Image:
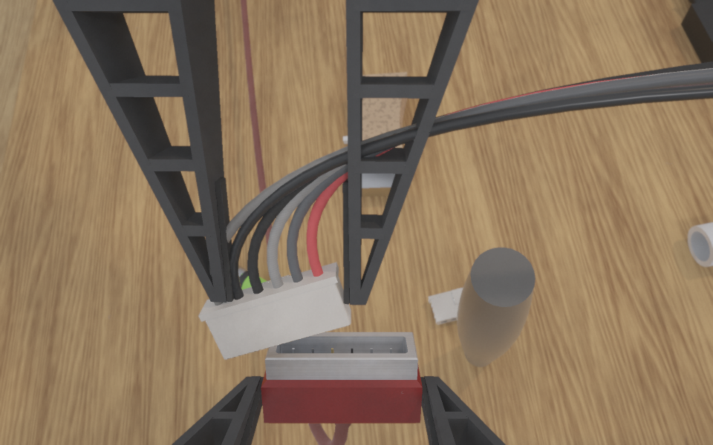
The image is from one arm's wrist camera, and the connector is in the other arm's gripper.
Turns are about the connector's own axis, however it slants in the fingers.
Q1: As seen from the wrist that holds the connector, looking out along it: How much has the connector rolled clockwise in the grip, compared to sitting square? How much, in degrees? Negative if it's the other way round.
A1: -3
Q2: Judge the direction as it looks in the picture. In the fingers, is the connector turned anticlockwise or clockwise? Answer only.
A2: Anticlockwise
